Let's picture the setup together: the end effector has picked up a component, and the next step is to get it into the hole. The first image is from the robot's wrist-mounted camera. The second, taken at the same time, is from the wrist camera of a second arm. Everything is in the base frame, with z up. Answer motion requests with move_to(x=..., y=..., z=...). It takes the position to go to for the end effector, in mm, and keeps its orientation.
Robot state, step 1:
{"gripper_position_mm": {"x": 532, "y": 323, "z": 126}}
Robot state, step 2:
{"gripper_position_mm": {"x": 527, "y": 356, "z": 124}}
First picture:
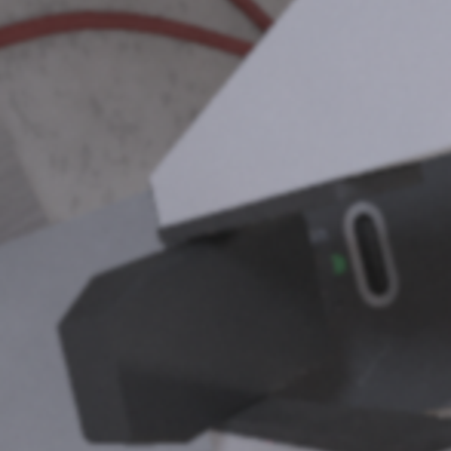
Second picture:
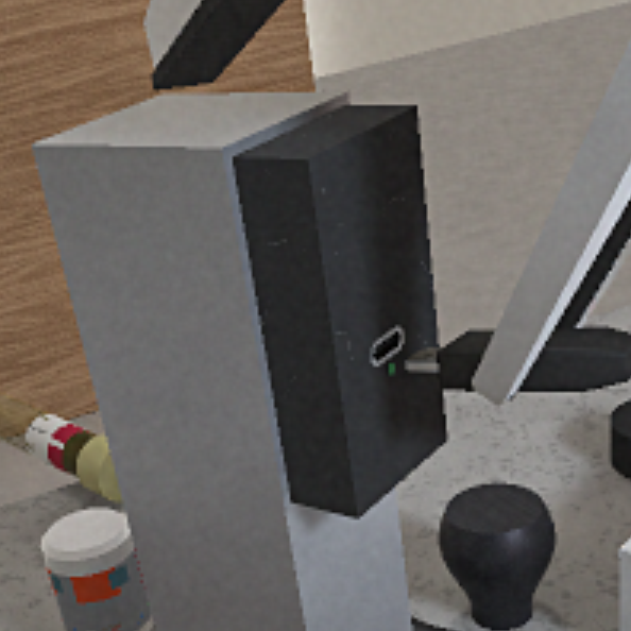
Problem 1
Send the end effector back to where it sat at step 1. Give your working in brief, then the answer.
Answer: Now at {"x": 527, "y": 356, "z": 124}
Move by {"x": 5, "y": -33, "z": 2}
x: 527 + 5 = 532
y: 356 - 33 = 323
z: 124 + 2 = 126
Answer: move_to(x=532, y=323, z=126)
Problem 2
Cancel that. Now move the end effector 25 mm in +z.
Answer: move_to(x=527, y=356, z=149)
